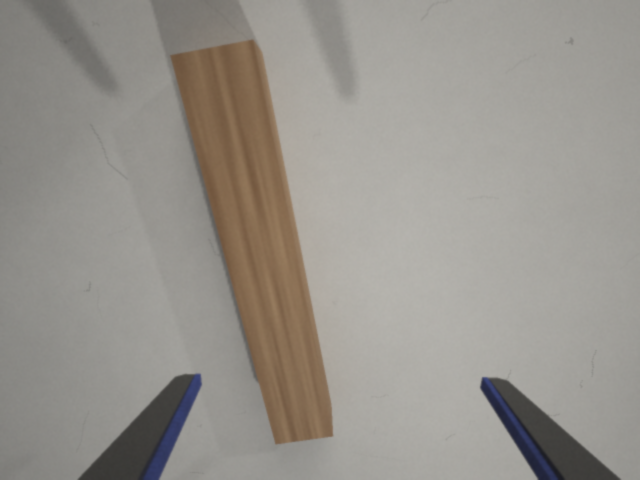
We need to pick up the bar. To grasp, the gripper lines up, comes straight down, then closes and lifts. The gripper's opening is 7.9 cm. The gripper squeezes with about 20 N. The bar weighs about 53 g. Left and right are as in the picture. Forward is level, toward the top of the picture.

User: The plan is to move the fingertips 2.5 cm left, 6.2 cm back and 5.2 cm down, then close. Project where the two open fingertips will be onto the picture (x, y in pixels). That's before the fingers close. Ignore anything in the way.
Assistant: (198, 410) and (362, 411)

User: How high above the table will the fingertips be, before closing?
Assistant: 1.1 cm

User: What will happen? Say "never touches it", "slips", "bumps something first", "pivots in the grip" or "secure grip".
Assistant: secure grip

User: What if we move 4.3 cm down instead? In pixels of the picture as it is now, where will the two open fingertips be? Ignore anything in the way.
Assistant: (236, 304) and (431, 306)

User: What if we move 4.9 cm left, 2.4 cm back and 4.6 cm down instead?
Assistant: (128, 351) and (311, 353)
